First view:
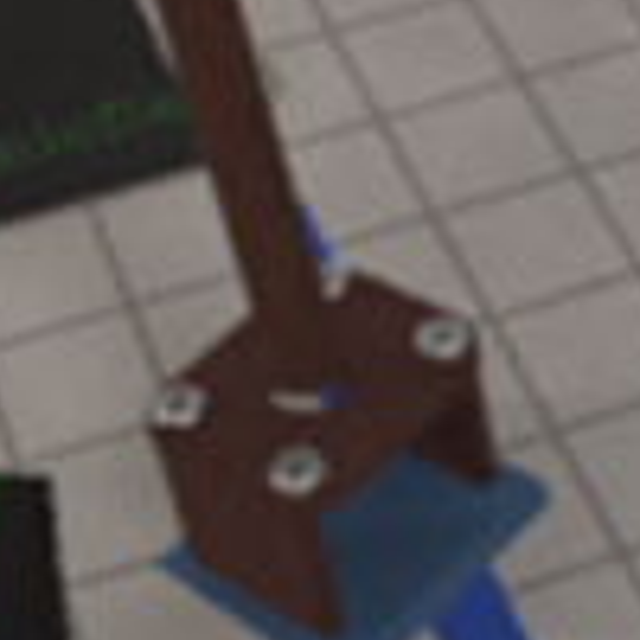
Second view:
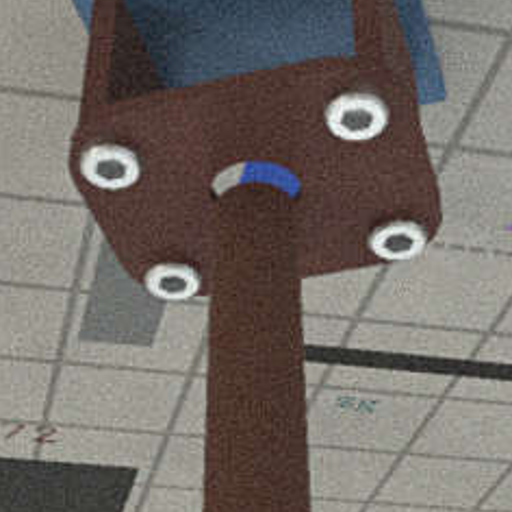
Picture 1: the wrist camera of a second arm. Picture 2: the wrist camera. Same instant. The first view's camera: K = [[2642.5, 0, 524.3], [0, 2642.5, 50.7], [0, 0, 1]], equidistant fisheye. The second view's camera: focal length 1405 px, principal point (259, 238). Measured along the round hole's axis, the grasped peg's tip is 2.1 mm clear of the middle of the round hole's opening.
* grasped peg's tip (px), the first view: (311, 375)
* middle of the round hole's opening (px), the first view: (309, 381)
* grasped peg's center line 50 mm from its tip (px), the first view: (200, 10)
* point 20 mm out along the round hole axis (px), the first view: (280, 258)
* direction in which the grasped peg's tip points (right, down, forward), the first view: [0.21, 0.87, 0.44]
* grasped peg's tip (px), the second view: (254, 215)
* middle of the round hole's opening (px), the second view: (255, 193)
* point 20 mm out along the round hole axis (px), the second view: (254, 343)
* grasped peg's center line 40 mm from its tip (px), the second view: (256, 503)
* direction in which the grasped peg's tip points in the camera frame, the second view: [-0.01, -0.63, 0.78]
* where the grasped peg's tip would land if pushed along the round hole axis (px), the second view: (255, 201)
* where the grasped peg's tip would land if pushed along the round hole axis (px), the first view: (314, 387)
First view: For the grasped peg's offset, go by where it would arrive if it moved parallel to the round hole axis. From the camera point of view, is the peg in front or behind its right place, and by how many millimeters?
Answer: In front, 1 mm
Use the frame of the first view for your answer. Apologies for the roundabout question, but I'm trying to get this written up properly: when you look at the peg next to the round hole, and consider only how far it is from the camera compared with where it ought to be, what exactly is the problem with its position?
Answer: It's too close to the camera
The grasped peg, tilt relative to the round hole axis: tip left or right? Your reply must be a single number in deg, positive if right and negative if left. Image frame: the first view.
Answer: +3.3
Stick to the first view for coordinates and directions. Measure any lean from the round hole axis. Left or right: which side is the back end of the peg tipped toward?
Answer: Left
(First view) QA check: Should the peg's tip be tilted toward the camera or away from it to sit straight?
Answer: The tip should be tilted 10.0° away from the camera.
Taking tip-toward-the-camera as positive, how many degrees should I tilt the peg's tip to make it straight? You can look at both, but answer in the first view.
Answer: -10.0 degrees
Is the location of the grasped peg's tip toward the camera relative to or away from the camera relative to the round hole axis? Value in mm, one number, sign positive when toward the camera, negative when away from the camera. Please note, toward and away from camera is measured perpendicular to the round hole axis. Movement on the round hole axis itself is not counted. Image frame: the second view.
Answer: -1
